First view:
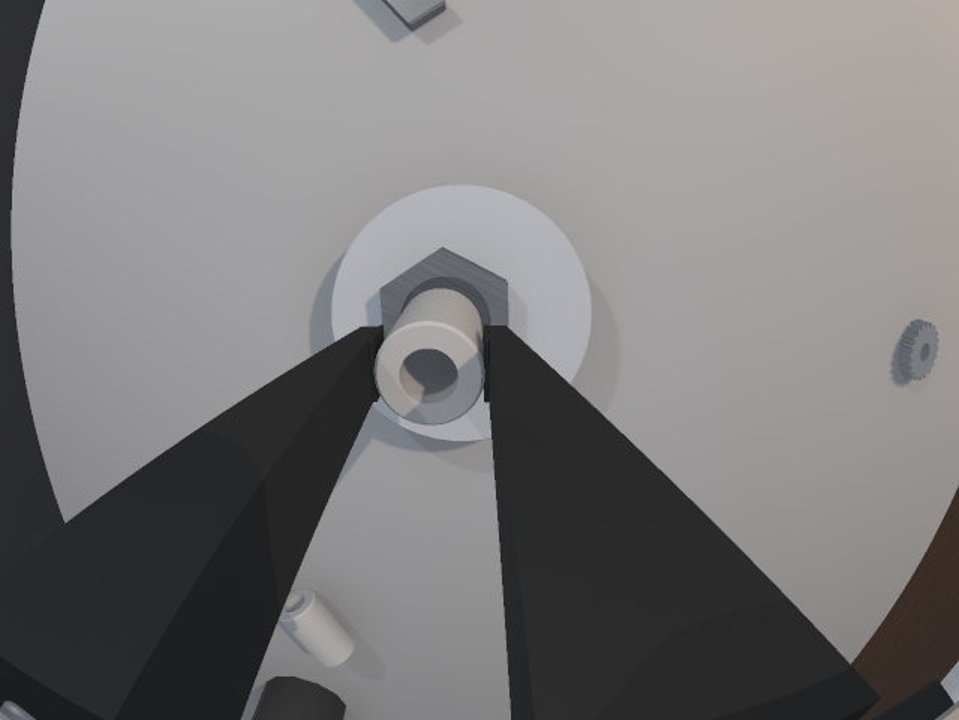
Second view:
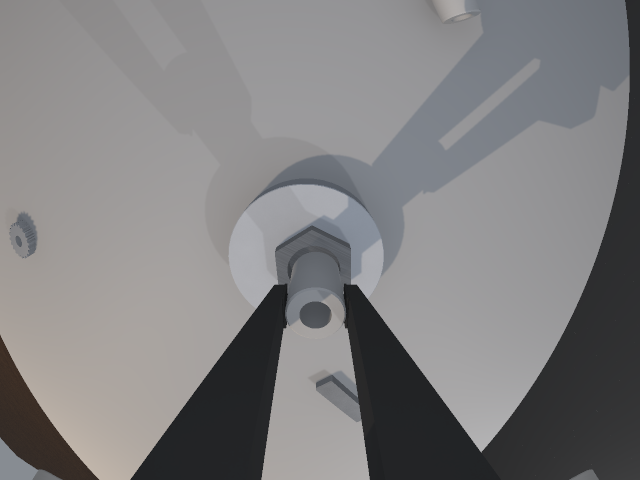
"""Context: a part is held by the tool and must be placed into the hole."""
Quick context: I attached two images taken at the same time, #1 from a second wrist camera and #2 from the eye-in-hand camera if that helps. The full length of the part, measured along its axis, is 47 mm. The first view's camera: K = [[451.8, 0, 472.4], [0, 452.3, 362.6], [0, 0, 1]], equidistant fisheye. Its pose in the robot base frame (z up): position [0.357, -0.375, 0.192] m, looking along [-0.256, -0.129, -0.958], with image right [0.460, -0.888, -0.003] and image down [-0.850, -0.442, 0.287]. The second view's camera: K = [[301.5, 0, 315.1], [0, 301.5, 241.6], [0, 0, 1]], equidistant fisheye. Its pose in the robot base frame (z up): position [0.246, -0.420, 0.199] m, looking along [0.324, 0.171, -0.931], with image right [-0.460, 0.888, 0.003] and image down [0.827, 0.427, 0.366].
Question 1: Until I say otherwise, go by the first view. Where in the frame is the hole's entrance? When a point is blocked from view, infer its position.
(445, 321)
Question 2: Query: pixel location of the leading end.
(440, 328)
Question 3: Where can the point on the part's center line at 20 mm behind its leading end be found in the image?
(436, 345)
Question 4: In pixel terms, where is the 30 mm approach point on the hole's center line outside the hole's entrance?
(438, 341)
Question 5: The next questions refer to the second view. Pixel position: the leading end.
(315, 274)
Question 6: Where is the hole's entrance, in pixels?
(313, 270)
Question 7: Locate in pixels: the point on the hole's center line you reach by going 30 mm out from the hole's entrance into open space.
(313, 295)
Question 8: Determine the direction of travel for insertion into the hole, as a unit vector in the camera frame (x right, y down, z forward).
[0.00, -0.37, 0.93]
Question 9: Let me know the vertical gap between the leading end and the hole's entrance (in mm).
6.8
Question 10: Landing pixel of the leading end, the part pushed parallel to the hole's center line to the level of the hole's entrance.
(315, 269)
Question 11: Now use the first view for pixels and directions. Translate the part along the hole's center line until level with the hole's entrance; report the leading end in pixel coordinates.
(442, 324)
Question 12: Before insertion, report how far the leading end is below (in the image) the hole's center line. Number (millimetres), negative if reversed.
1.1
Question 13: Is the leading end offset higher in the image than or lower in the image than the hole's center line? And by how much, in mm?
1.1 mm lower
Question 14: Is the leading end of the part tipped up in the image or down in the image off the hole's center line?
up
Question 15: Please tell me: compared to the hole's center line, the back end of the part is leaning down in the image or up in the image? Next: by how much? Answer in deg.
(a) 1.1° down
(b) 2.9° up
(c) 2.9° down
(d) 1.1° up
c
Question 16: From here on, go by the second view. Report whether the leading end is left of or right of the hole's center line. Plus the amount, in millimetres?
1.1 mm right
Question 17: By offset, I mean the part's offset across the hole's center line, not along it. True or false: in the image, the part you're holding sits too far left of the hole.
False
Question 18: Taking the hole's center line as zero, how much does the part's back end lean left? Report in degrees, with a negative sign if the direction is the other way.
0.2
